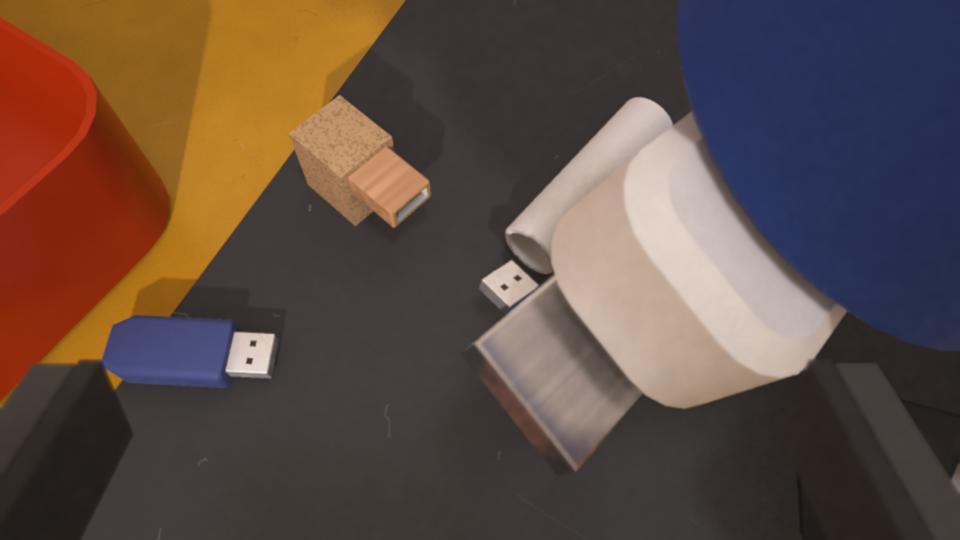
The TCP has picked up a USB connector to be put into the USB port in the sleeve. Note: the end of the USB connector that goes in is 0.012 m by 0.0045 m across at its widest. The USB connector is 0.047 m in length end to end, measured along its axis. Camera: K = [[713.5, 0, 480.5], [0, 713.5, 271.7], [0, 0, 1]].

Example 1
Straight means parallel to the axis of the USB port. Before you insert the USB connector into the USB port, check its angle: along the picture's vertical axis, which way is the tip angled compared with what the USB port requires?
Up
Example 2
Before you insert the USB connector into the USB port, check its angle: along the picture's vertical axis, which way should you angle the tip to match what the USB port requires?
Down
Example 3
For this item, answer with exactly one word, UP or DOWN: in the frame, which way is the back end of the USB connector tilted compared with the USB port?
DOWN
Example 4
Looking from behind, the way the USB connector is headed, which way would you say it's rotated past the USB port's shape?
Clockwise.
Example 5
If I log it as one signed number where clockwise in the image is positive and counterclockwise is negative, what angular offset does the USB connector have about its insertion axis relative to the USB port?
15.6°
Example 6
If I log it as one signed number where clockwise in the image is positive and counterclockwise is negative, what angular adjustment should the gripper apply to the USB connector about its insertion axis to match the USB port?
-15.6°
